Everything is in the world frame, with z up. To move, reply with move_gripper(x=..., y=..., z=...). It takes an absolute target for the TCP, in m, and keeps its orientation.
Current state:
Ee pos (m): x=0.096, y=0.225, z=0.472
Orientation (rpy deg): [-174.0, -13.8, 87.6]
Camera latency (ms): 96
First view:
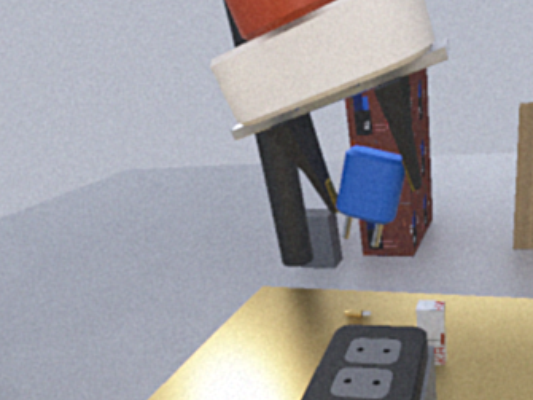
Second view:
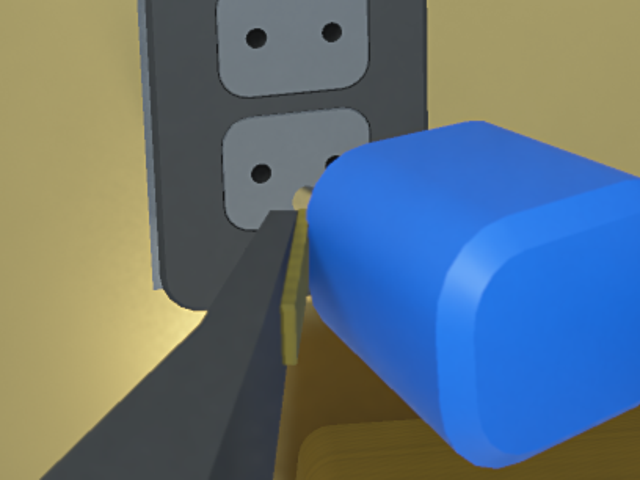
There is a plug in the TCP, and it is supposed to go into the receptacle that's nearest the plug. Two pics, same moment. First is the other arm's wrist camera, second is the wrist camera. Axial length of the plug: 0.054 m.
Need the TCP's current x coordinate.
0.096 m

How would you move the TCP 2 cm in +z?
move_gripper(x=0.096, y=0.225, z=0.492)
